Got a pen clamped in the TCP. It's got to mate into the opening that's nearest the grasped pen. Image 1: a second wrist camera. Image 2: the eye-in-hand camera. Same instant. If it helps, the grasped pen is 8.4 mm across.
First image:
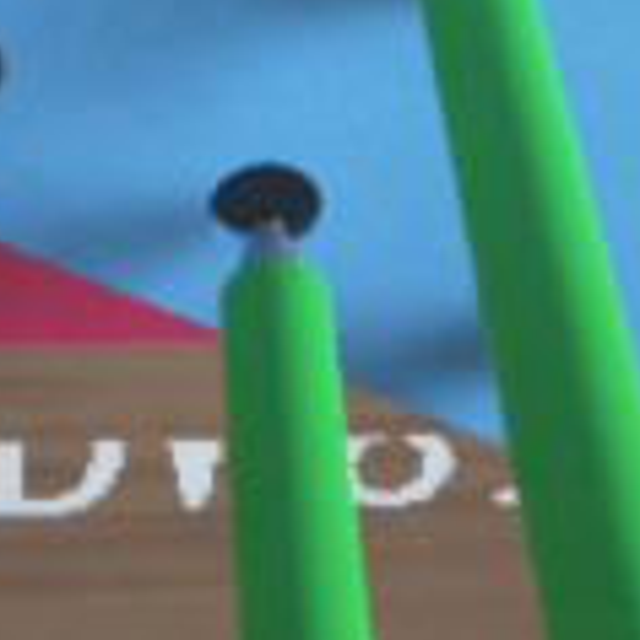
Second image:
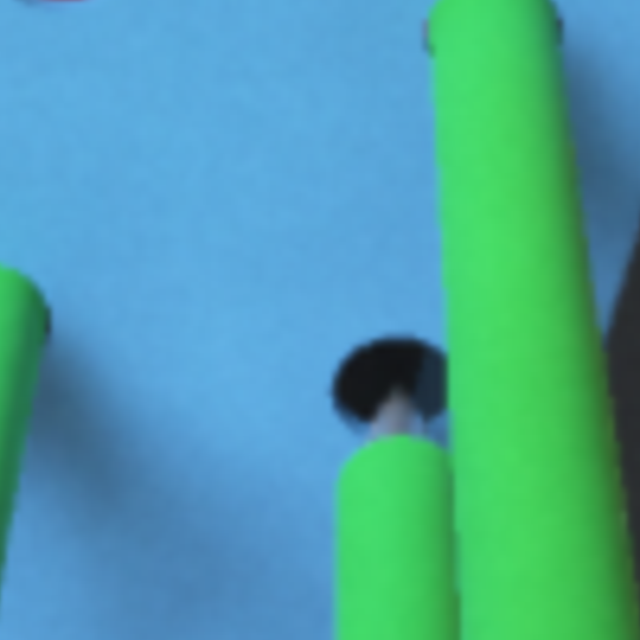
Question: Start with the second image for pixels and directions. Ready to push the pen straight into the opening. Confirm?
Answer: Yes. It's lined up and straight, so slide it straight in.

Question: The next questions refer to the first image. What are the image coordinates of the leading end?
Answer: (265, 209)

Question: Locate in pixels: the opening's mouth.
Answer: (265, 207)

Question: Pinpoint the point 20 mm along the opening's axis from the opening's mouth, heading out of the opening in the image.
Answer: (281, 392)

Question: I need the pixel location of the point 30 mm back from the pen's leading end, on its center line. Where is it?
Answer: (291, 502)

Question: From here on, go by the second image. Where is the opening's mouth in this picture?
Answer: (396, 390)

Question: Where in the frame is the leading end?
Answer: (398, 390)

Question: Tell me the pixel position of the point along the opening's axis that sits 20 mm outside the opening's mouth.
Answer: (401, 592)

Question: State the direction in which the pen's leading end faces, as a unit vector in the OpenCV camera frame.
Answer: [-0.03, -0.36, 0.93]

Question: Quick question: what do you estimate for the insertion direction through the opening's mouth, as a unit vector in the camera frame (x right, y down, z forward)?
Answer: [-0.03, -0.36, 0.93]

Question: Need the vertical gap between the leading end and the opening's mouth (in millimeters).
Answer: 0.2 mm

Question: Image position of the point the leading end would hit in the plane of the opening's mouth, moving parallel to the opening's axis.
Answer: (398, 389)

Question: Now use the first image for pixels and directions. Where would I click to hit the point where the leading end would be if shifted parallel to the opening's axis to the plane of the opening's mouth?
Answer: (265, 208)
